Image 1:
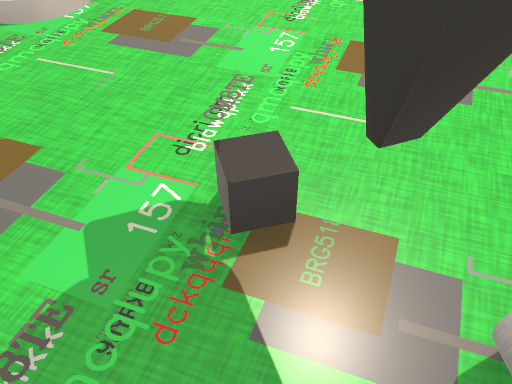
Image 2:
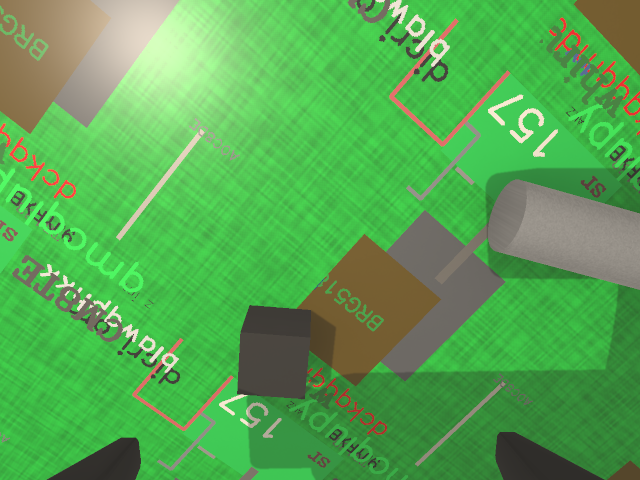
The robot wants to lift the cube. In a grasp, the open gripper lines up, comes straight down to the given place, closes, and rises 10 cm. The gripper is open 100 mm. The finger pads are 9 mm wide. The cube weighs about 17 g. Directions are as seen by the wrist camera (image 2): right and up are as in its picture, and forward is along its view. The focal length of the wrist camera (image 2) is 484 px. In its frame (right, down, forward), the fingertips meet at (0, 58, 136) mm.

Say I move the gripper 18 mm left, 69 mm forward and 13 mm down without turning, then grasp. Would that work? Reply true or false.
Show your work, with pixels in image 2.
Open fingertips: (157, 409) and (393, 406)
Their height above the table: 16 mm
Way in: clear.
Between the pads: nothing. They close 7 mm to the side of it.
Answer: false
